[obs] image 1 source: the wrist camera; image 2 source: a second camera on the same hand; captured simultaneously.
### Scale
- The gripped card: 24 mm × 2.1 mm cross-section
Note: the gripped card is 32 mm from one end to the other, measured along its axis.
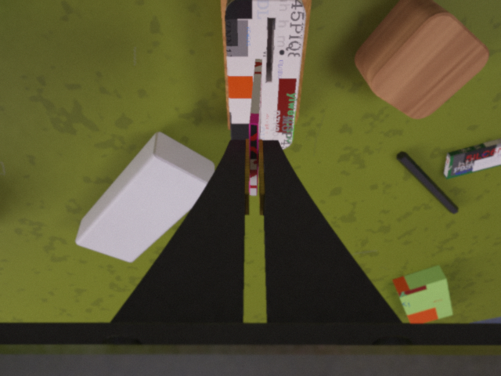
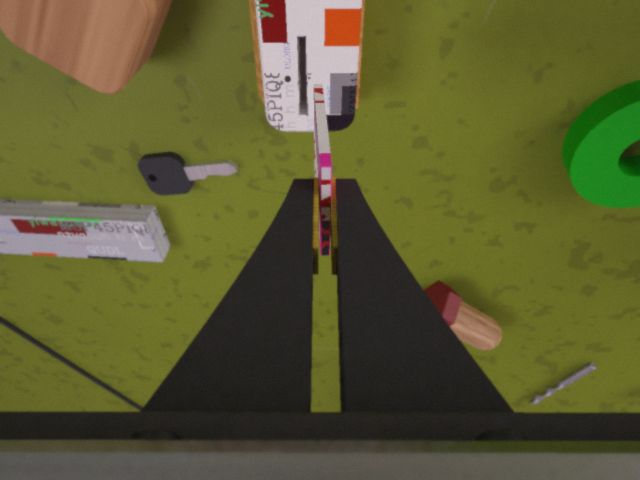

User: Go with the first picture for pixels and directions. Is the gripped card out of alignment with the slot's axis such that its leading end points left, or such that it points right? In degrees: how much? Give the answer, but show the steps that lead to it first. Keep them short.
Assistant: Leading end at (258, 94)
30 mm back along its center line: (253, 158)
If it were straight, that would be at (259, 157)
The difference has a component of 6.0 px left
At about 3.93 px/mm, that's 6.0 / 3.93 = 1.5 mm
Its back end leans asin(1.5 / 30) = 3° that way, so its leading end points right
Answer: 3 deg right
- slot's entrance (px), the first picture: (270, 52)
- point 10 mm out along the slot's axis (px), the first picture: (271, 65)
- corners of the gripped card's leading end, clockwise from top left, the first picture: (255, 58), (262, 58), (260, 126), (254, 126)
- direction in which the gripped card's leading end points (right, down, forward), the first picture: [0.05, -0.71, 0.70]
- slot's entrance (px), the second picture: (302, 78)
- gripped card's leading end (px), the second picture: (318, 128)
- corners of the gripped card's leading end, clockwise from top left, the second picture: (313, 83), (322, 83), (322, 167), (314, 168)
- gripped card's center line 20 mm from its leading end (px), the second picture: (322, 178)
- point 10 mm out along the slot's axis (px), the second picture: (301, 95)
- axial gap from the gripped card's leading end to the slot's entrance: 28.5 mm
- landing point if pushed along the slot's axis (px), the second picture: (318, 76)
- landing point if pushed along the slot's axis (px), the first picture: (257, 54)
